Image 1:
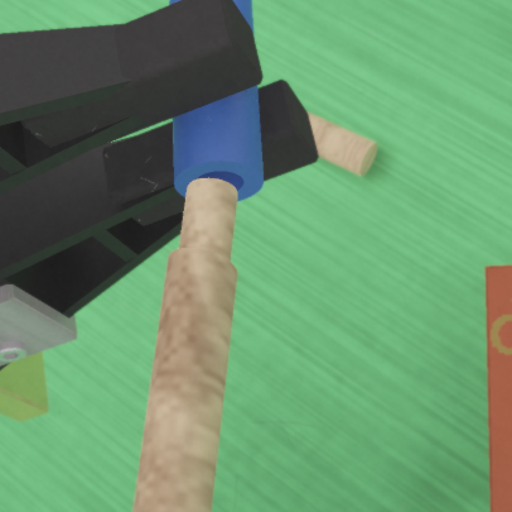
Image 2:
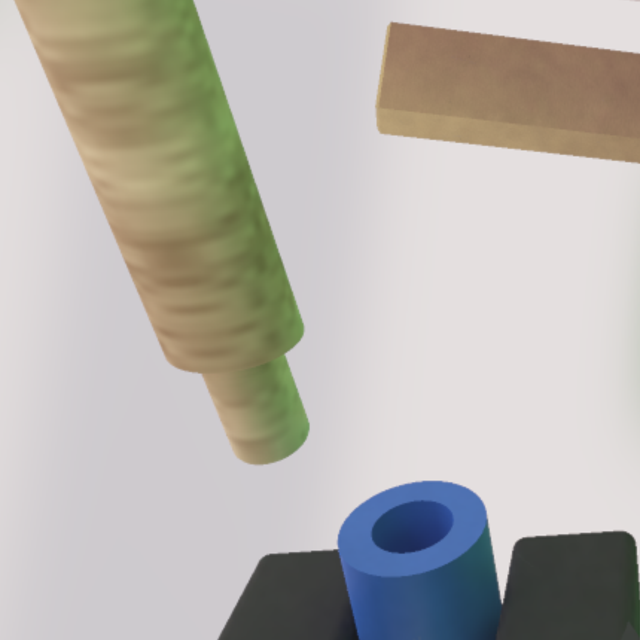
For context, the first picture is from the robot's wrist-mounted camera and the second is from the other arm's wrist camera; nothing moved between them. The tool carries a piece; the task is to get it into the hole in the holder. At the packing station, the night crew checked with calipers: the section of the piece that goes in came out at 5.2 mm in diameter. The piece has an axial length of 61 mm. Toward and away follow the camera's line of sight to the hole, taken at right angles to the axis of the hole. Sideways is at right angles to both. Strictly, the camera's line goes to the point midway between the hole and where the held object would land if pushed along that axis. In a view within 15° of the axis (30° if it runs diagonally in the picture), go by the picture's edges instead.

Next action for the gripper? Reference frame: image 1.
Swing the piece's back end 9° right, pivoting on its leading end. Move the piece 0.7 mm right and 9.6 mm farther from the camera. Then guide it straight in.

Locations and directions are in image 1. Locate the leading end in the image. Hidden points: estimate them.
[212, 189]

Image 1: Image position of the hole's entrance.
[219, 183]

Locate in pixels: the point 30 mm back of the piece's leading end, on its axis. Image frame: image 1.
[176, 481]

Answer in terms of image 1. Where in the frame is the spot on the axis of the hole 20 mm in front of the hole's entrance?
[227, 350]

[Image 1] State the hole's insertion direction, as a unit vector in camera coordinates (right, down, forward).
[-0.08, -0.91, 0.40]

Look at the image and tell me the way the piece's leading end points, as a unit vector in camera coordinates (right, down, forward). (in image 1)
[0.07, -0.91, 0.40]

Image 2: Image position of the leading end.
[272, 438]

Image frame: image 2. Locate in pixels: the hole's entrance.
[412, 526]

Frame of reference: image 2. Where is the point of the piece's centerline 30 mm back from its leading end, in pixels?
[120, 39]

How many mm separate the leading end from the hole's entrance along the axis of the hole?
5.9 mm

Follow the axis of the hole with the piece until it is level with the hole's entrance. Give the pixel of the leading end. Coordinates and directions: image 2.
[289, 509]

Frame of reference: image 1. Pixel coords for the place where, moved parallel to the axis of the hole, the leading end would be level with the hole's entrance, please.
[210, 139]

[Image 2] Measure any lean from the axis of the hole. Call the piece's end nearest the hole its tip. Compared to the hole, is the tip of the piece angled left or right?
Right.

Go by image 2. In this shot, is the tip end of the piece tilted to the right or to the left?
It's tilted to the right.
